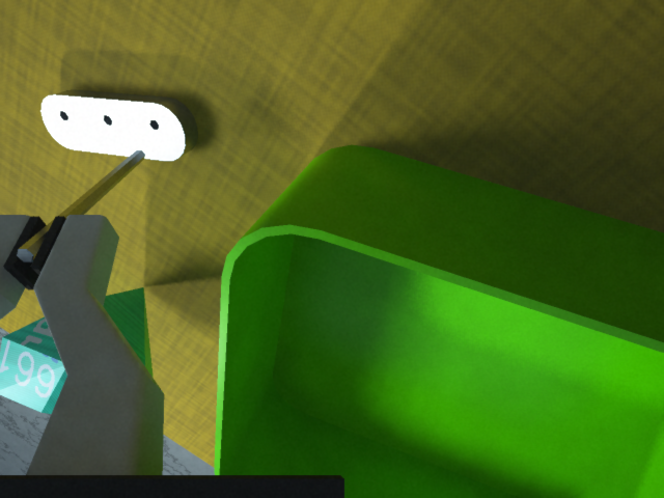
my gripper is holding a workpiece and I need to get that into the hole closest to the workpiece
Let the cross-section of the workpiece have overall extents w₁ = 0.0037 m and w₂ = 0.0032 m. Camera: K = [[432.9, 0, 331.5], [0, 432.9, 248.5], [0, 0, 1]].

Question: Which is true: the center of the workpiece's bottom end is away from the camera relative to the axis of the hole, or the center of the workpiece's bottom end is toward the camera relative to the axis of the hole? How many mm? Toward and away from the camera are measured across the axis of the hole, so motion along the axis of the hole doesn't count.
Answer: Toward, 2.2 mm
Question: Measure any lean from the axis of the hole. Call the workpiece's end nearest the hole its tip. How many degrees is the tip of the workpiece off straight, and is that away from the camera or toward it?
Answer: 16°, away from the camera
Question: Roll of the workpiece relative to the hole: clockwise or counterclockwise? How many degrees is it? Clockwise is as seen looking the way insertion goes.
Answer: Hard to tell from this view: probably between 19° clockwise and 12° counterclockwise. I'd look again from closer, or from another side.
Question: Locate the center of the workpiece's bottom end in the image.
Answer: [140, 154]
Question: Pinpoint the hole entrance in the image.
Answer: [154, 124]
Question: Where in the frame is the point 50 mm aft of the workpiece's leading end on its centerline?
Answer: [61, 223]
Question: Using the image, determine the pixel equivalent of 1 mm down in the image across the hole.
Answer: 3.0
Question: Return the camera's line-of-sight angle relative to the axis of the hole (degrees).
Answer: 42°
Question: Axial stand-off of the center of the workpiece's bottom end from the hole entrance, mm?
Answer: 15.9 mm
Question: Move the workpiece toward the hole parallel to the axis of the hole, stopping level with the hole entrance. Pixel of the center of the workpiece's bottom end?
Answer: [168, 139]
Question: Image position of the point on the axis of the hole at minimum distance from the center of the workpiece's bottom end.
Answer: [124, 138]
